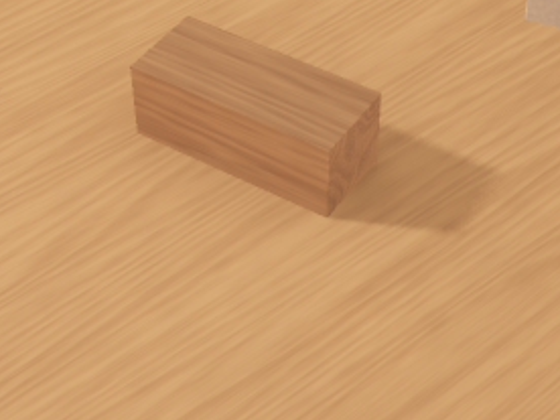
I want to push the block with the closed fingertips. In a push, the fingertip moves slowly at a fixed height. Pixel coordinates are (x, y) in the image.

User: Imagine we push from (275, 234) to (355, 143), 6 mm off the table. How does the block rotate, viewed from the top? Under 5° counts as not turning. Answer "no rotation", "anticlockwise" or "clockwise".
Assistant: anticlockwise
